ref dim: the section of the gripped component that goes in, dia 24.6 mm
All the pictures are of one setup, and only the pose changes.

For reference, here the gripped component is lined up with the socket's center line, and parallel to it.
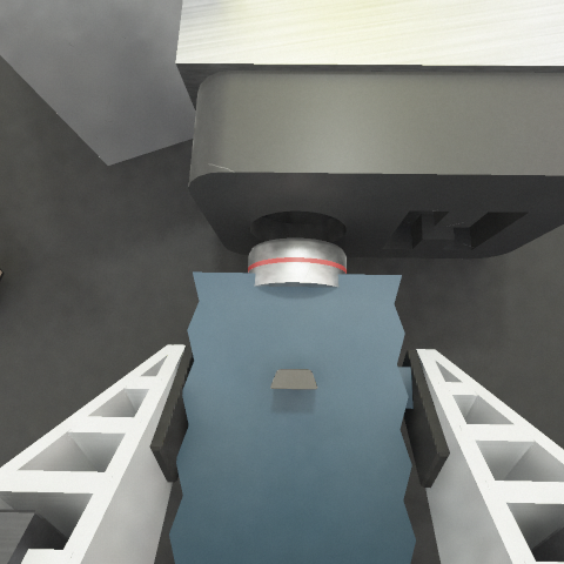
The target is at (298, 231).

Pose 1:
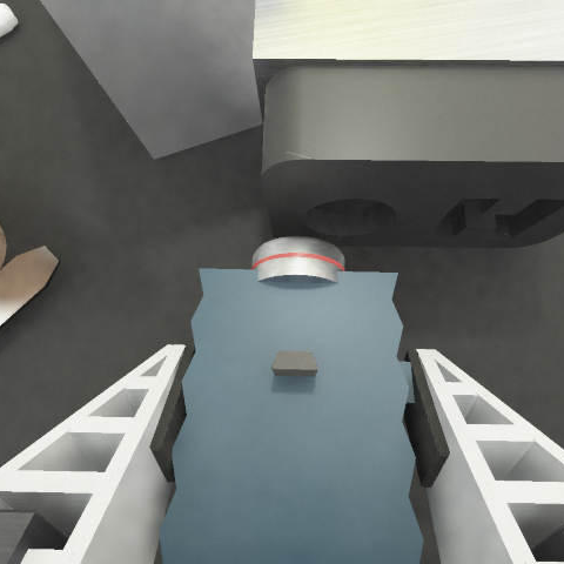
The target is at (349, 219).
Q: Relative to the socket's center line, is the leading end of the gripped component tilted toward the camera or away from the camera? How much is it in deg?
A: Away, 9.7°
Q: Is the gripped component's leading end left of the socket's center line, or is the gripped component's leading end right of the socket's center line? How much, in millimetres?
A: Left, 14 mm
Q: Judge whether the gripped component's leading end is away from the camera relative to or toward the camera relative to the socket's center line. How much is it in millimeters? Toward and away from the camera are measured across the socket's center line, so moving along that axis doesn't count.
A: 0 mm
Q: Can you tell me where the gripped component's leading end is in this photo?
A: (298, 258)
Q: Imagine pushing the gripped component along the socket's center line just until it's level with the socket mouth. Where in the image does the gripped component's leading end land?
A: (299, 220)
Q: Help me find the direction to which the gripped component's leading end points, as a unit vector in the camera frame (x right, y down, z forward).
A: [0.03, -0.92, 0.39]
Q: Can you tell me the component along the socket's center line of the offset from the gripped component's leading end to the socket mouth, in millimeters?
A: 11 mm

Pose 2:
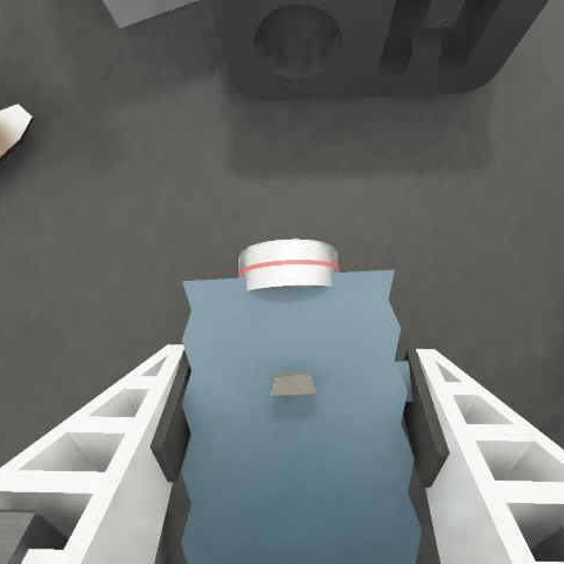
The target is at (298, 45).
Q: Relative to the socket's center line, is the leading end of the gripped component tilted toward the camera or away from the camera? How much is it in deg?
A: 0.0°
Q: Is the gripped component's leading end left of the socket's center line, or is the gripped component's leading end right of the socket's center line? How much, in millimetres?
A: Left, 3 mm
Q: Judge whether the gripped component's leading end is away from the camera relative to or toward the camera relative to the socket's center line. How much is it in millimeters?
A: Toward, 1 mm
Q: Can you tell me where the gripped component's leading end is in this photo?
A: (288, 253)
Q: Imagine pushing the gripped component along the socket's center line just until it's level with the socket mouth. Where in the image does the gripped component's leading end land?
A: (286, 41)
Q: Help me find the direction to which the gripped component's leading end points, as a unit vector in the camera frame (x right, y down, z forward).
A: [-0.05, -0.98, 0.18]
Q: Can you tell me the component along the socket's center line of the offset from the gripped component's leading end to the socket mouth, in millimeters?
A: 61 mm

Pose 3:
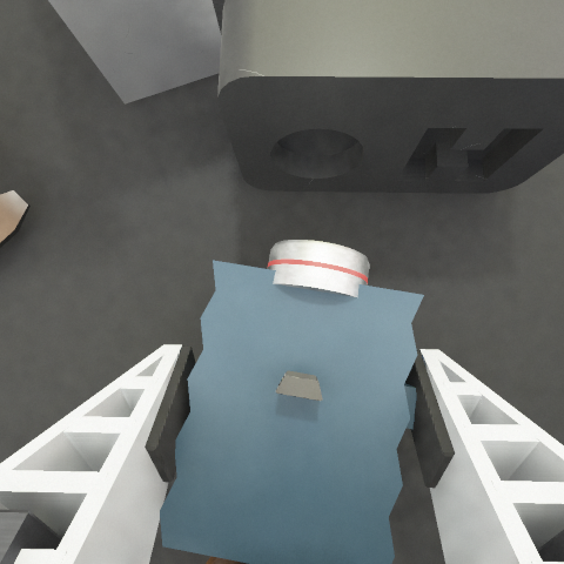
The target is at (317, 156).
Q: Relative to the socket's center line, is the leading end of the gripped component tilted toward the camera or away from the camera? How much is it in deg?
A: Toward, 0.4°
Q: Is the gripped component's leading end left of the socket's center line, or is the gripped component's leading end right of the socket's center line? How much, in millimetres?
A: Right, 1 mm
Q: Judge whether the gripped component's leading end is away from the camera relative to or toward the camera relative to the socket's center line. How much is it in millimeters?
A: Toward, 2 mm
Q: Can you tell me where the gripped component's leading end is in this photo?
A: (320, 254)
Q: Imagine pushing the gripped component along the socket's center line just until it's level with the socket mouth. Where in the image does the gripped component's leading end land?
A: (320, 153)
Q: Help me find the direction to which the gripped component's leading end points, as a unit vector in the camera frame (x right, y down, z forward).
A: [0.17, -0.97, 0.15]
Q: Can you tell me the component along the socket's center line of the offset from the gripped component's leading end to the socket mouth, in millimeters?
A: 27 mm

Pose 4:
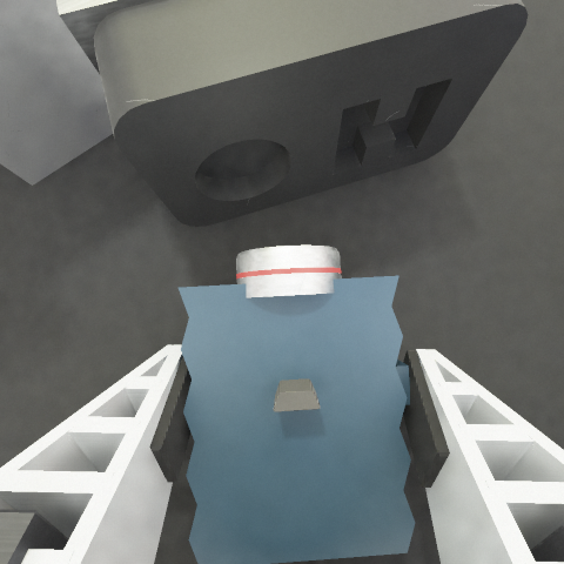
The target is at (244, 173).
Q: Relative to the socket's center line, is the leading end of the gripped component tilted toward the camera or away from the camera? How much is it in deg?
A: Toward, 12.1°
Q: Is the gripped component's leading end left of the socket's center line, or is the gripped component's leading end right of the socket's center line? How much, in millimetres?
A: Right, 4 mm
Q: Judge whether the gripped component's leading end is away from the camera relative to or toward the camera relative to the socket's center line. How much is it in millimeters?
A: Away, 1 mm
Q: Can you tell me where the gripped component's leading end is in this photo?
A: (287, 252)
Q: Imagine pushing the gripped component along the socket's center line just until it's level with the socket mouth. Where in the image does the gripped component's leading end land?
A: (260, 170)
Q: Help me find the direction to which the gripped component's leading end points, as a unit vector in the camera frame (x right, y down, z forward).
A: [-0.05, -1.00, 0.04]
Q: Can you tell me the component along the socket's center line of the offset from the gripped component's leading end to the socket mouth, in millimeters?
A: 23 mm

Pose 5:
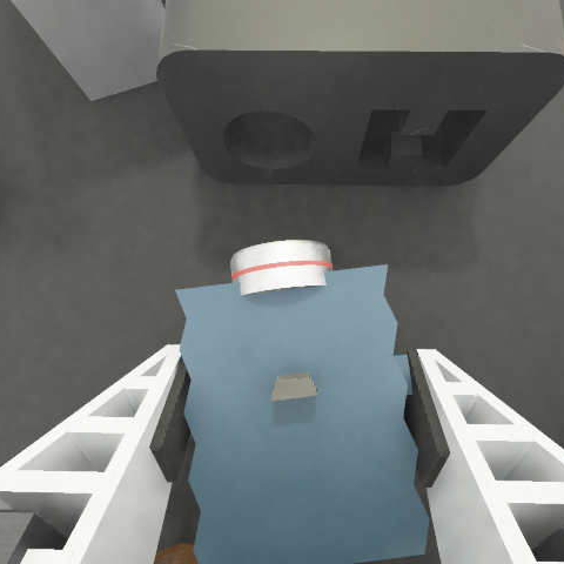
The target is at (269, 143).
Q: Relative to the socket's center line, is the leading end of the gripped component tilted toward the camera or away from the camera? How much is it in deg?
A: Toward, 4.2°
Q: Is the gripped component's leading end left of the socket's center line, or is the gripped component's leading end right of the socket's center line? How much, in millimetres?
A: Right, 4 mm
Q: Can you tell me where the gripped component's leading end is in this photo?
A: (280, 253)
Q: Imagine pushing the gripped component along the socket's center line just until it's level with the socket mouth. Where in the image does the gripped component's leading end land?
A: (283, 144)
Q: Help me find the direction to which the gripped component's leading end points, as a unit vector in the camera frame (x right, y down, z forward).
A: [-0.12, -0.98, 0.15]
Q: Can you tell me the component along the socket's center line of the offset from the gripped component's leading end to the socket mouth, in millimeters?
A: 31 mm

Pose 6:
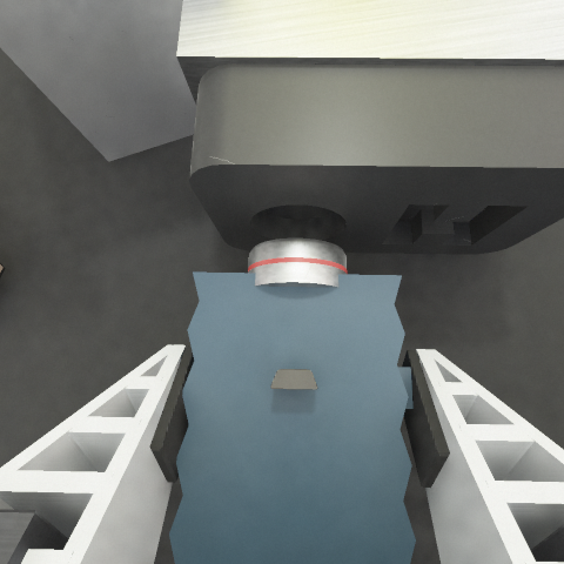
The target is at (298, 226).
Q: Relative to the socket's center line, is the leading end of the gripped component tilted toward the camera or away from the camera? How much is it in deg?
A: 0.0°
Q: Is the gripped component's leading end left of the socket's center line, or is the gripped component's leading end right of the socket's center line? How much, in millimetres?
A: 0 mm
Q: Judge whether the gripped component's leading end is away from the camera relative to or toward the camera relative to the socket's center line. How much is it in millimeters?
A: 0 mm
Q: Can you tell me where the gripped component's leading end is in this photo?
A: (297, 254)
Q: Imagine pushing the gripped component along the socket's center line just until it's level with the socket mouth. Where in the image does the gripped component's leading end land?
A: (298, 226)
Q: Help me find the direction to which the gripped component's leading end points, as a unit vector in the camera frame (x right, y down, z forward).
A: [0.02, -0.97, 0.23]
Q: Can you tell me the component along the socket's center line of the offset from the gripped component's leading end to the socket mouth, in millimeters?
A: 8 mm

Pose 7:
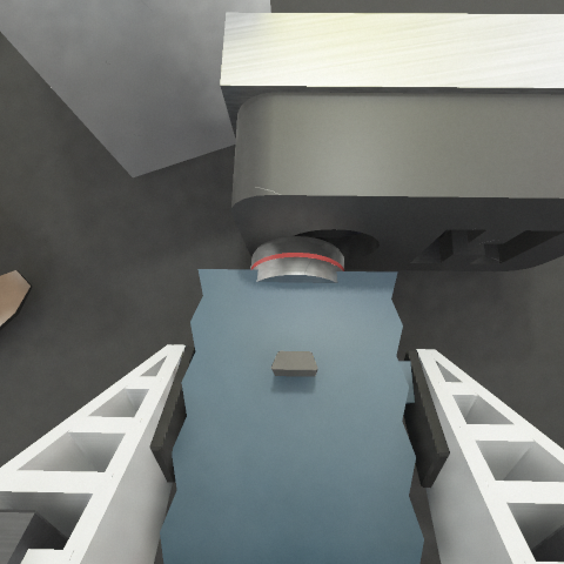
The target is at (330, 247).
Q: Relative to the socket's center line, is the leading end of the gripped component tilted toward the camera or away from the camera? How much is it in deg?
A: Away, 9.5°
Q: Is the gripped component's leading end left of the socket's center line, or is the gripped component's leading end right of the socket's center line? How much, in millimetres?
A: Left, 8 mm
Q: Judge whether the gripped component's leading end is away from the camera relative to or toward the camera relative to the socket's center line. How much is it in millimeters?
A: Away, 3 mm
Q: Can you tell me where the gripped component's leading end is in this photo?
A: (298, 258)
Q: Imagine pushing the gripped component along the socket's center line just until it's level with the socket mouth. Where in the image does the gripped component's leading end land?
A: (298, 251)
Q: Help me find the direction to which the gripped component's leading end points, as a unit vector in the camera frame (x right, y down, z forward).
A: [0.02, -0.92, 0.39]
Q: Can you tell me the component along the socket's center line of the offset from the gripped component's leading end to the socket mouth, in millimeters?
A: 2 mm
